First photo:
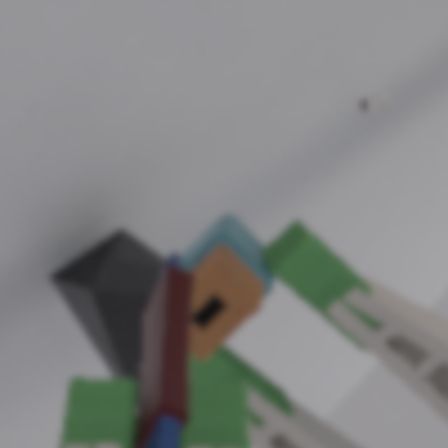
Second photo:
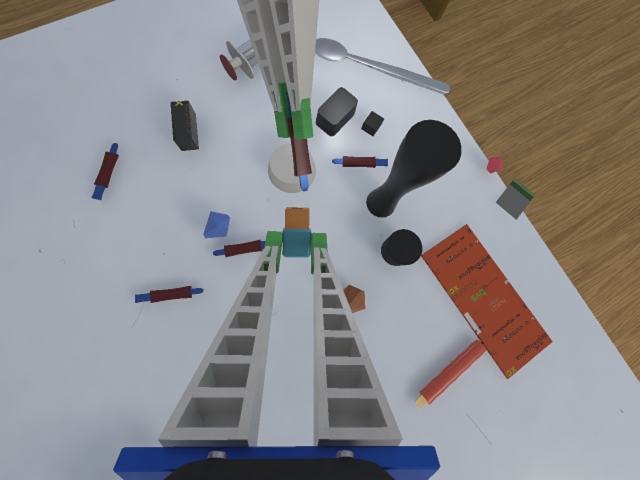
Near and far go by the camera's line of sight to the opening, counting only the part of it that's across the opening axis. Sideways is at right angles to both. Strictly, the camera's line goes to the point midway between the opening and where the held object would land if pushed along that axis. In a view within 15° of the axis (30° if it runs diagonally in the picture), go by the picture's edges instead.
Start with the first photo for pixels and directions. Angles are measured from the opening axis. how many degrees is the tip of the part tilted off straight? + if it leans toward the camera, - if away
+14°

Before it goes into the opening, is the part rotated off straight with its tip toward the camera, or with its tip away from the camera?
It's rotated with its tip toward the camera.

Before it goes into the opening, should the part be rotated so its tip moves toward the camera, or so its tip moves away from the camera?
It should be rotated so its tip moves away from the camera.

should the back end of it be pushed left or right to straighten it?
left

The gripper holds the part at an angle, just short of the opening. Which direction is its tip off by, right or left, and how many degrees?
Left, 10 degrees

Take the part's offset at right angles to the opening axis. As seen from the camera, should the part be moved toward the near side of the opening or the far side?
far

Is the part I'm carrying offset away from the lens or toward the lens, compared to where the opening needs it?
It's offset toward the lens.

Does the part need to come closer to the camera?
No.

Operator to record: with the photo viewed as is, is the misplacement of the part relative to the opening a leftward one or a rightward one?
Leftward

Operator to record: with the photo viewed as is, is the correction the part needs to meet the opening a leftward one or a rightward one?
Rightward
